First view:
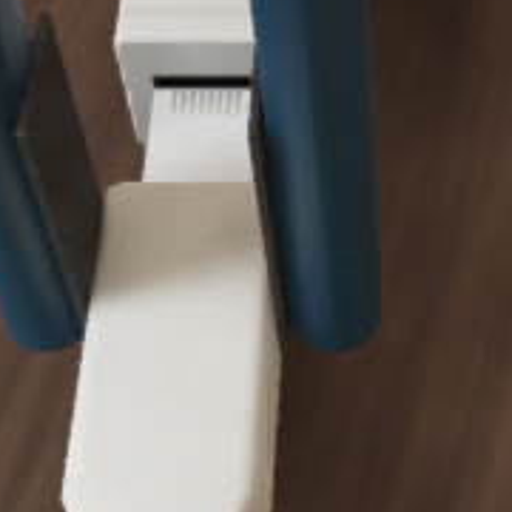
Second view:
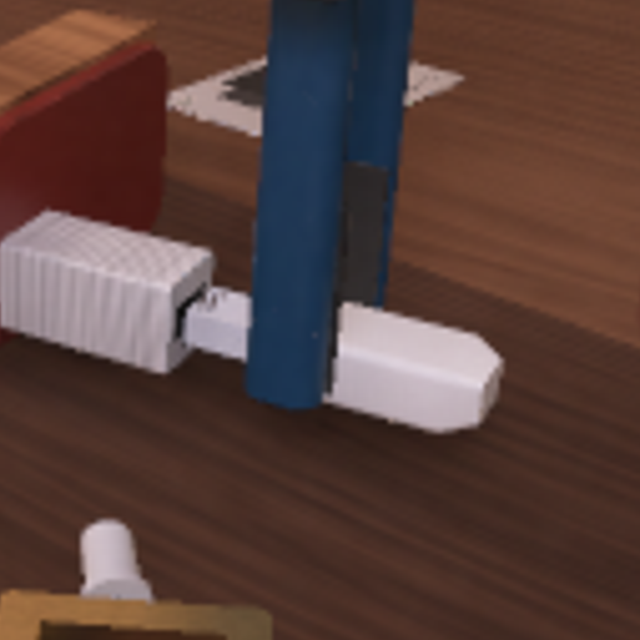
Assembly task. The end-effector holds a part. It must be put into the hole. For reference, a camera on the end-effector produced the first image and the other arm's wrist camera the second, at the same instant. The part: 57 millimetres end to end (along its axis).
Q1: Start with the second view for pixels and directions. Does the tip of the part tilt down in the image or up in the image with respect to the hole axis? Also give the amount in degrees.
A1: 0°
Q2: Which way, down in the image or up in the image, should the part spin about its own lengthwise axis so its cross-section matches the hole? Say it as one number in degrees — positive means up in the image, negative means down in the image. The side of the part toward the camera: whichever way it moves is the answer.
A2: 0
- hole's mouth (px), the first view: (211, 96)
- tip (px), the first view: (211, 107)
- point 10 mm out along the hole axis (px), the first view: (204, 166)
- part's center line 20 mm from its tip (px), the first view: (195, 253)
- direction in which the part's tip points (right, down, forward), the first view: [0.00, -0.84, 0.55]
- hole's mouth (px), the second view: (190, 312)
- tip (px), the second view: (198, 314)
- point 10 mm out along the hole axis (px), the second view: (239, 325)
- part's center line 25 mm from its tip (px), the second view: (322, 348)
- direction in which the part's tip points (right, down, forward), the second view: [-0.90, -0.21, 0.38]
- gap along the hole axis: 1.6 mm
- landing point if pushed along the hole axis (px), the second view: (190, 312)
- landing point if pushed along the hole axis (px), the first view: (212, 96)
